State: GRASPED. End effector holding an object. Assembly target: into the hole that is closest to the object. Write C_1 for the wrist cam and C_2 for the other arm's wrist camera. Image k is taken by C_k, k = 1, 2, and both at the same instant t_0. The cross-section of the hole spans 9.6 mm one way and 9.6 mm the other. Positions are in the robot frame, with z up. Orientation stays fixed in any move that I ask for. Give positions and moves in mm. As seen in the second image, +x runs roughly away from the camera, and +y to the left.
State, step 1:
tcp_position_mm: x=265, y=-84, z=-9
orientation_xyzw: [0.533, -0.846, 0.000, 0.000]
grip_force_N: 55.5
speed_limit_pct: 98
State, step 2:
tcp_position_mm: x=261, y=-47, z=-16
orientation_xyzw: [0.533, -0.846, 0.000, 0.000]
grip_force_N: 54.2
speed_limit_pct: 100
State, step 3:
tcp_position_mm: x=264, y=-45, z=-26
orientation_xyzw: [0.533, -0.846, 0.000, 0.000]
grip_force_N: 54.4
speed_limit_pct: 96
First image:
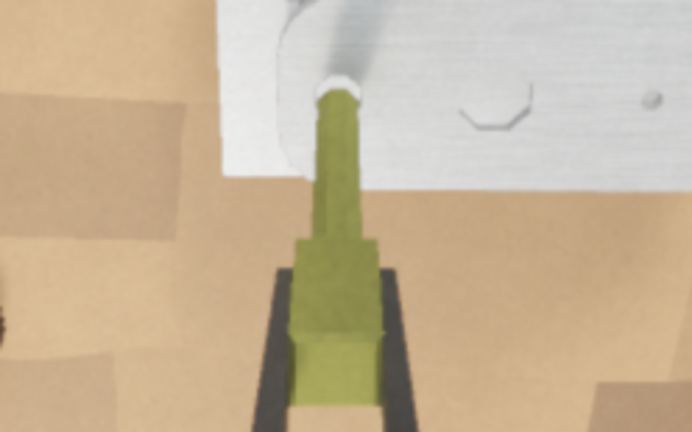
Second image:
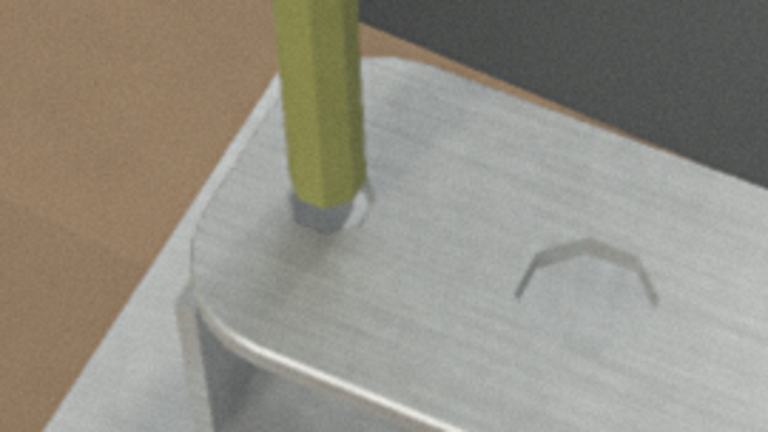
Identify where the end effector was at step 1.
x=265, y=-84, z=-9

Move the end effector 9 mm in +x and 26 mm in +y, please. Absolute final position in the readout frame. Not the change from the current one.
x=273, y=-19, z=-26

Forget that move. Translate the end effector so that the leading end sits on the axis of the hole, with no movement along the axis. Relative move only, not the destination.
x=0, y=0, z=0

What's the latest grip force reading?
54.4 N
